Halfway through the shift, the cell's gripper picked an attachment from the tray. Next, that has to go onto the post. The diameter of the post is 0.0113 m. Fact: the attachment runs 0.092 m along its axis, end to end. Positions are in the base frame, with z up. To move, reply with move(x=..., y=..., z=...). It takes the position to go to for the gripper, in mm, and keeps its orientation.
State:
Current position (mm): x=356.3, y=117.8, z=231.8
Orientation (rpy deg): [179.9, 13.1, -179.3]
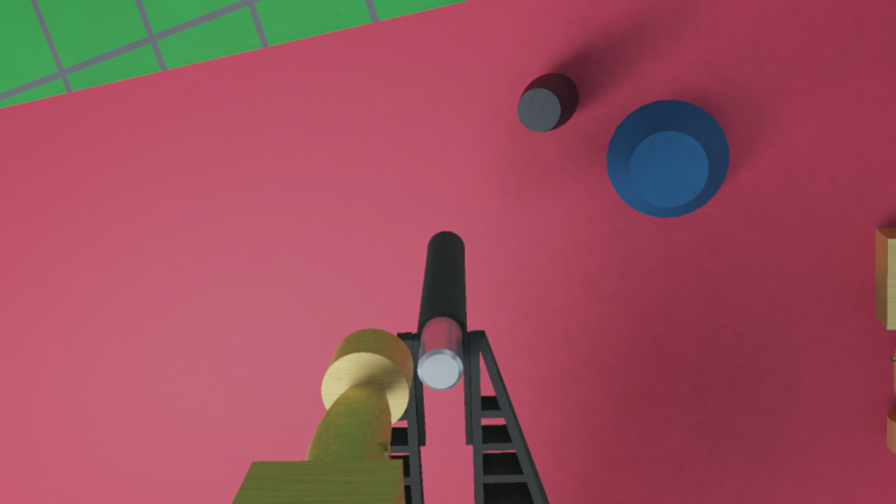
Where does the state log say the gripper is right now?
x=356.3, y=117.8, z=231.8

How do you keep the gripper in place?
move(x=356.3, y=117.8, z=231.8)
